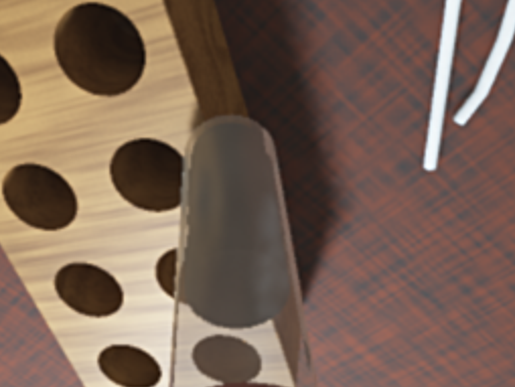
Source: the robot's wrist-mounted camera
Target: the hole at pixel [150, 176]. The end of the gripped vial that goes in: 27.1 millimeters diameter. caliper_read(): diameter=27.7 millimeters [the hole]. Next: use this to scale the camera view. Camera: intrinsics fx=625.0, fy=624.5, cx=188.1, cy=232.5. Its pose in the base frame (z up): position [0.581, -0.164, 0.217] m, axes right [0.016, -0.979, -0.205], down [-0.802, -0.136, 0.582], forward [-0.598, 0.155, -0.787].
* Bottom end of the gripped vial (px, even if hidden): (229, 155)
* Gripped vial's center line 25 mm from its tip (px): (231, 200)
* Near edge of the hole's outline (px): (163, 141)
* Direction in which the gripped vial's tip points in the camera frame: [0.03, -0.58, 0.81]
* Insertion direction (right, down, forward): [0.21, -0.58, 0.79]
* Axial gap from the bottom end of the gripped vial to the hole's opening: 2.3 mm
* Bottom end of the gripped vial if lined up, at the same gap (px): (149, 180)
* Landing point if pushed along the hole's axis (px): (230, 151)
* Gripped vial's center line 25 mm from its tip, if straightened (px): (215, 200)
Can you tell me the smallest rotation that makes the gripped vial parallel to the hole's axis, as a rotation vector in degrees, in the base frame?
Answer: [-10, -1, 0]
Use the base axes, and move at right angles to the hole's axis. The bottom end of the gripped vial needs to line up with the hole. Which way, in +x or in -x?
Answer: -x
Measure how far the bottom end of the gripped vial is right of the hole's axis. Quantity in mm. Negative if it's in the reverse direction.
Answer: 20.0
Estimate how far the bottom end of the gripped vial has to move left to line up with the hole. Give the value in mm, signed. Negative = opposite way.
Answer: 20.0
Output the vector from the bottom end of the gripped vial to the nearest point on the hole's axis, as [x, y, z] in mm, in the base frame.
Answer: [-12.4, 25.1, 0.0]
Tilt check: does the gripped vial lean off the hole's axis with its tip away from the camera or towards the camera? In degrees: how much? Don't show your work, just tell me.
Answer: 4.4 degrees away
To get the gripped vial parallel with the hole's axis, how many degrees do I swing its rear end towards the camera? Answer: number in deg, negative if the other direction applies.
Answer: -4.4
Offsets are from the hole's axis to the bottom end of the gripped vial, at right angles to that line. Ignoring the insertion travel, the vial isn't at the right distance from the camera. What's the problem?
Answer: It's too close to the camera.
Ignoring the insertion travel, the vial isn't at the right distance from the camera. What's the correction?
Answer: Move it farther from the camera.
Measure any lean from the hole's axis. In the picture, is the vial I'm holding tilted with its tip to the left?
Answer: Yes
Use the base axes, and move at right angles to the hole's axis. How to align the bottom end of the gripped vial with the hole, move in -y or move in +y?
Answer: +y
